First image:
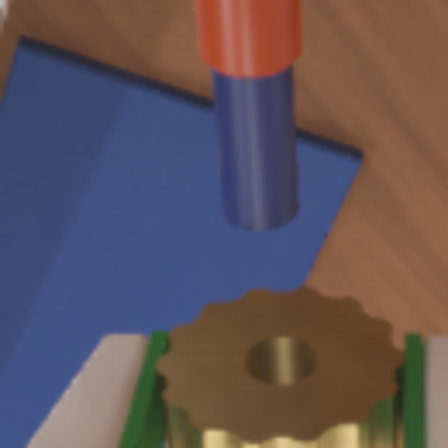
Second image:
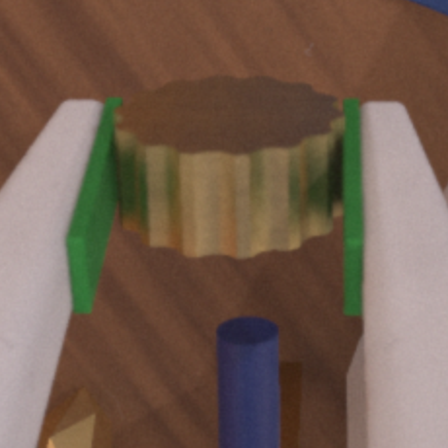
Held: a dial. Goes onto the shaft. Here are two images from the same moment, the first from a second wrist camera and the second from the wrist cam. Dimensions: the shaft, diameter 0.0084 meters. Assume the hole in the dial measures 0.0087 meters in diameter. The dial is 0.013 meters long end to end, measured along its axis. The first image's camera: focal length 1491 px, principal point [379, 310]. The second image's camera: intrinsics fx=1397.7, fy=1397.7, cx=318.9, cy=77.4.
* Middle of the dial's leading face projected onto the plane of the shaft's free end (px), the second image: [233, 342]
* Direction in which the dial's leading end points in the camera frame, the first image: [0.00, -0.79, -0.61]
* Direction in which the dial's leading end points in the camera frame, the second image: [0.00, 0.95, 0.33]
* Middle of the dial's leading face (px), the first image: [280, 360]
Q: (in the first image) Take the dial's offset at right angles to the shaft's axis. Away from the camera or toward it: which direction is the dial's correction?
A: Away from the camera.
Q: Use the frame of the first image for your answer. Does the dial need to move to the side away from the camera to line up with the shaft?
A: Yes
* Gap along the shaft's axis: 1.9 cm
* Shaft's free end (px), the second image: [247, 330]
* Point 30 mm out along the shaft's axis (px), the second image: [244, 118]
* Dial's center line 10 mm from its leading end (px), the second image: [229, 135]
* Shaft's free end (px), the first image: [260, 208]
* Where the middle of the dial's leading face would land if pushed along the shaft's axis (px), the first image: [273, 228]
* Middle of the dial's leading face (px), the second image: [231, 208]
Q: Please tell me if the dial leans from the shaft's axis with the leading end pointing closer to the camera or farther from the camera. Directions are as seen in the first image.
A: Farther
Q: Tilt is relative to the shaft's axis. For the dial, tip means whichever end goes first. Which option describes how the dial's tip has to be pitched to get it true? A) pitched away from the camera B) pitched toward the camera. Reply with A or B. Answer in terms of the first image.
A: B
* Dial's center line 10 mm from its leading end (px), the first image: [284, 424]
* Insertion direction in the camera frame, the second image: [0.00, 0.96, 0.29]
